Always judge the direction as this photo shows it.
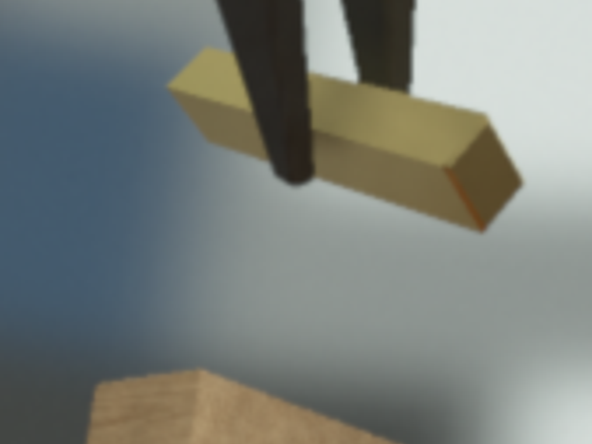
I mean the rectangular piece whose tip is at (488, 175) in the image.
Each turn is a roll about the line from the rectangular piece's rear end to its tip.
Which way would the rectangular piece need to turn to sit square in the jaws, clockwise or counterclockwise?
Clockwise
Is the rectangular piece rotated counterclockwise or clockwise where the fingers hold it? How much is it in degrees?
Counterclockwise, 26 degrees
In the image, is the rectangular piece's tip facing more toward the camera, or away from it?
Toward
